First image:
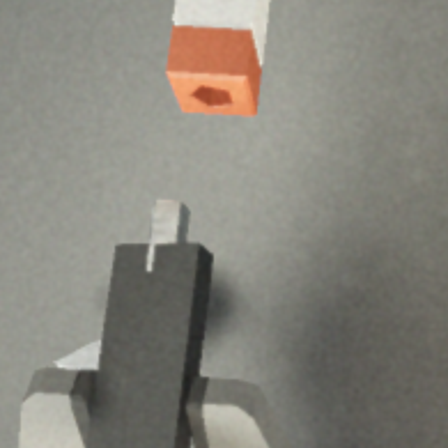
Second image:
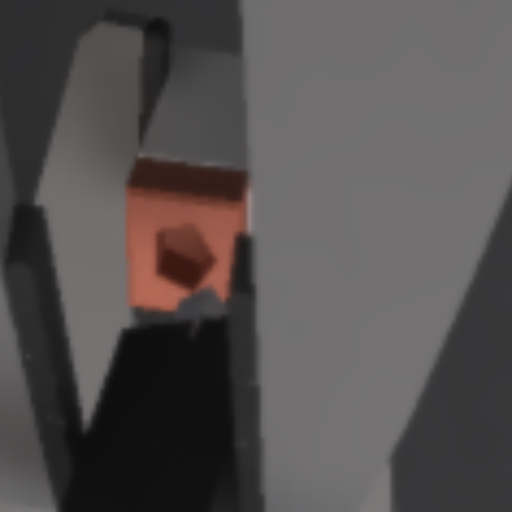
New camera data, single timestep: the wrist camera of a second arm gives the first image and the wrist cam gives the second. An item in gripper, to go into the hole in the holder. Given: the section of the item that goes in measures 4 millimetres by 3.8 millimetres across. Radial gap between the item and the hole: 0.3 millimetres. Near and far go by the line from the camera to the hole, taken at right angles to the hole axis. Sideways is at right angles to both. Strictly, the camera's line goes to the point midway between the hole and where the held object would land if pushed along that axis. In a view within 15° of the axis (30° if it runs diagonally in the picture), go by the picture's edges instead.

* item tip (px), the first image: [170, 206]
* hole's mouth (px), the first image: [212, 97]
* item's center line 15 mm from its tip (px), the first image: [152, 343]
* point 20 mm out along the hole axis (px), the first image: [190, 273]
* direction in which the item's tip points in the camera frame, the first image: [0.07, -0.96, 0.25]
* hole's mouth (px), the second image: [182, 257]
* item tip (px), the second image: [206, 315]
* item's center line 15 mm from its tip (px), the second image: [176, 422]
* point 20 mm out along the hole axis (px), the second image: [141, 387]
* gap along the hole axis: 12 mm
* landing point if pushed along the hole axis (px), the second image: [228, 240]
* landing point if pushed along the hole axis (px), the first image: [184, 102]
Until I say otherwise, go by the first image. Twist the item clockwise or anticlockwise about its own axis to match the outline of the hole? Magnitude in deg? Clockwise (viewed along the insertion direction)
clockwise, 14 degrees
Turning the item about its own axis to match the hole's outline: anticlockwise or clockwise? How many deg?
clockwise, 14 degrees
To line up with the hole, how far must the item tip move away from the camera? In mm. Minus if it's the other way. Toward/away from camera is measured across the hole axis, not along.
-2
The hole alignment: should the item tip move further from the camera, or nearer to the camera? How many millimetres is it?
nearer, 2 mm
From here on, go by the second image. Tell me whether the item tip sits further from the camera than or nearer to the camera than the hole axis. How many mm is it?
nearer, 2 mm
